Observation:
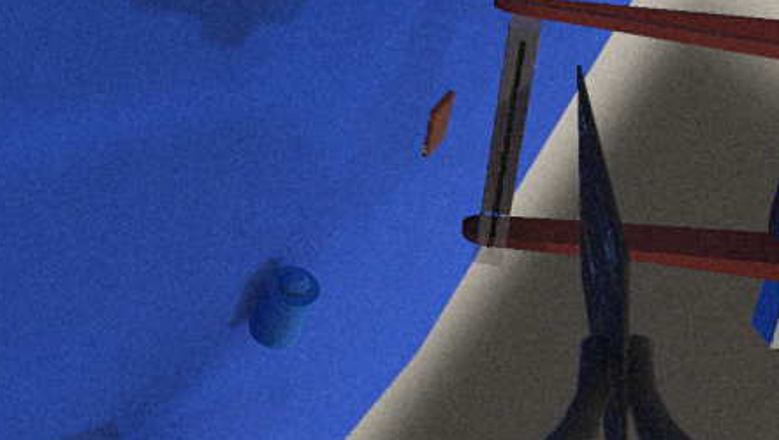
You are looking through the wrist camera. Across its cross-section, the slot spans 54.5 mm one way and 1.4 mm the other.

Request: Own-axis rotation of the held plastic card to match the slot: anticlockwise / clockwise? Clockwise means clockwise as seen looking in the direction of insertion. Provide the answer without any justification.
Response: Clockwise
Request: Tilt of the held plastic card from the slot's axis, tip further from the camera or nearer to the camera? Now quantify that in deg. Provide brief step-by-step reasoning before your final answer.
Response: Tip at (580, 176)
50 mm back along its center line: (601, 287)
If it were straight, that would be at (585, 267)
The difference has a component of 19.9 px further from the camera
At about 4.92 px/mm, that's 19.9 / 4.92 = 4.0 mm
Its back end leans asin(4.0 / 50) = 5° that way, so its tip points nearer to the camera
Final answer: Nearer, 5°
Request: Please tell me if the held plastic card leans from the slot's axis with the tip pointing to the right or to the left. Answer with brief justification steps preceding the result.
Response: Tip at (580, 176)
50 mm back along its center line: (601, 287)
If it were straight, that would be at (585, 267)
The difference has a component of 18.7 px to the right
At about 5.45 px/mm, that's 18.7 / 5.45 = 3.4 mm
Its back end leans asin(3.4 / 50) = 4° that way, so its tip points to the left
Final answer: Left
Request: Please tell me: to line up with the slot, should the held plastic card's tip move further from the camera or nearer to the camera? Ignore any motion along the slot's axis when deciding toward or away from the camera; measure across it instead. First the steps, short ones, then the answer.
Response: Tip at (580, 176), slot at (504, 153)
Gap along the axis ≈ 6.8 mm
Pushed straight in, it lands at (580, 166)
Its miss has a component of 5.9 px further from the camera
Scale that way ≈ 3.92 px/mm
Offset = 5.9 / 3.92 = 1.5 mm
Final answer: Nearer
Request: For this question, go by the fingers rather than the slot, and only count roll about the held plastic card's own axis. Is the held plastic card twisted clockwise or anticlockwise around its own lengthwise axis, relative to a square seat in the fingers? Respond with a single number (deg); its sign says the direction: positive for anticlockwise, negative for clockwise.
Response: -1
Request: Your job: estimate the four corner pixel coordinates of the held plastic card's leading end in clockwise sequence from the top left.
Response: (576, 70), (580, 70), (584, 268), (580, 269)
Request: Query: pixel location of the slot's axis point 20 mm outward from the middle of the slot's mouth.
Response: (498, 181)
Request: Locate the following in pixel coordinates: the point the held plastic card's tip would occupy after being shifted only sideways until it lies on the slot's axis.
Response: (502, 162)
